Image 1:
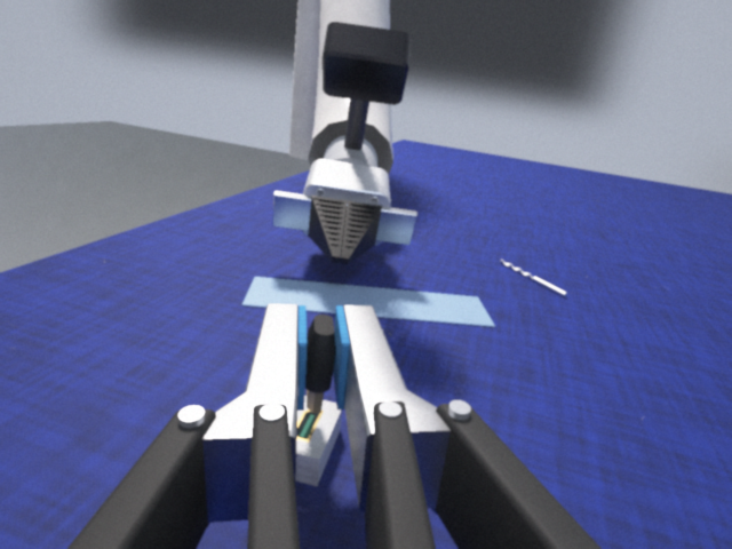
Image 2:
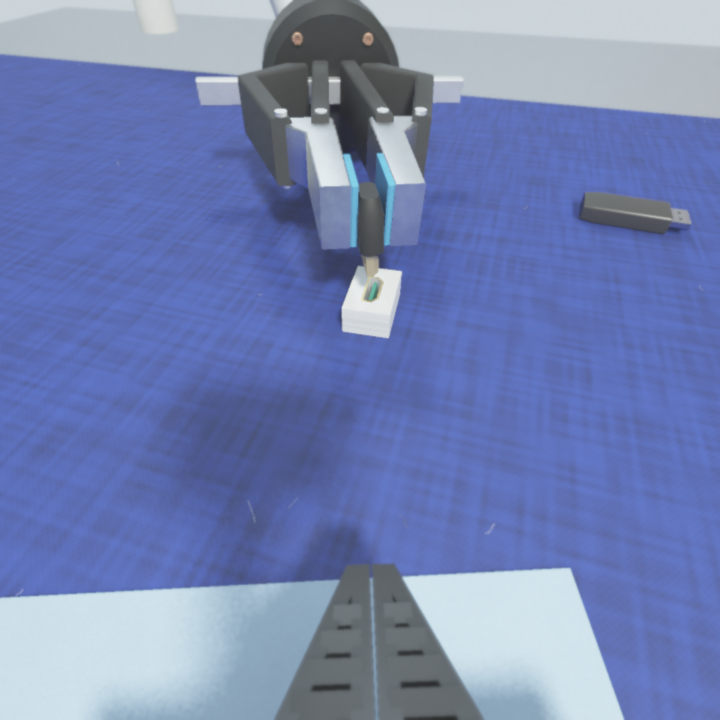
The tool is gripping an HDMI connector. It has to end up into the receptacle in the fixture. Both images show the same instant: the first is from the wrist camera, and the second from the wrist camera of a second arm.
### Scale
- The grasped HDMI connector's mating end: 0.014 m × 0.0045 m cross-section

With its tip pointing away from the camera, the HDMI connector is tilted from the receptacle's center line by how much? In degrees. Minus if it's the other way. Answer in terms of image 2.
-0.5
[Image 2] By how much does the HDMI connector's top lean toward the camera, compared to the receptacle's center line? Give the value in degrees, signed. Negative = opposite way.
-0.5
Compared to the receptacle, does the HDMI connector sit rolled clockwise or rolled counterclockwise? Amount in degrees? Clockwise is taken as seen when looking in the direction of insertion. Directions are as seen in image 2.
counterclockwise, 20.2°
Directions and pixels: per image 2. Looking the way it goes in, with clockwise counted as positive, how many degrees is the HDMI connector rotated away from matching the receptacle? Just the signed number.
-20.2
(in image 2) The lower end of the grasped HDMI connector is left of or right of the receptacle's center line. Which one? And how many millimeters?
left, 1.3 mm
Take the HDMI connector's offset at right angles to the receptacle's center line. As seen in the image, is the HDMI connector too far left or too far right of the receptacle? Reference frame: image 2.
Too far left
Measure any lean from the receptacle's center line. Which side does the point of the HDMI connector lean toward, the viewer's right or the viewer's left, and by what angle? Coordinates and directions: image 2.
The viewer's right, 2.2°
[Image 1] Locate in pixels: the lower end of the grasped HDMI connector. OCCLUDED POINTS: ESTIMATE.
(313, 398)
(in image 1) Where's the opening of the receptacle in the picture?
(307, 423)
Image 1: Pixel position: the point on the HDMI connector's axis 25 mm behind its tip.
(322, 333)
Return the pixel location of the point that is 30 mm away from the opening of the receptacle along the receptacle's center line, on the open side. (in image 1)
(314, 347)
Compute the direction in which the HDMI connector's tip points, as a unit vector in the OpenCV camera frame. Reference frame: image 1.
[-0.17, 0.91, 0.39]
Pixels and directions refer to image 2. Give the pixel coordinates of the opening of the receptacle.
(373, 289)
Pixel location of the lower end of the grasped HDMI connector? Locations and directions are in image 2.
(370, 265)
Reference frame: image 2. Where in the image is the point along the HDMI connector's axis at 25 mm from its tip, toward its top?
(368, 200)
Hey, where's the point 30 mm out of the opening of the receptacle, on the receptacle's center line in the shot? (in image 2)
(374, 216)
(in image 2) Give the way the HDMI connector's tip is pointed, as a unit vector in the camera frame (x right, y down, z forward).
[0.04, 0.70, 0.71]
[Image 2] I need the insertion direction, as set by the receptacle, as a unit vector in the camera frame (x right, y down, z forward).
[0.00, 0.69, 0.72]
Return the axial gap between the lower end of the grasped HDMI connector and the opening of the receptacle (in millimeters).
10.6 mm
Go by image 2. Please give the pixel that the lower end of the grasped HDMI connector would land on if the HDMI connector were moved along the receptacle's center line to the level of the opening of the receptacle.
(369, 289)
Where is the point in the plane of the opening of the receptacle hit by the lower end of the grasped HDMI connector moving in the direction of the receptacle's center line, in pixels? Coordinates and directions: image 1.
(311, 424)
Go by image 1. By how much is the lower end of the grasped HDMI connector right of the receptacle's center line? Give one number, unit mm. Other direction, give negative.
+1.2
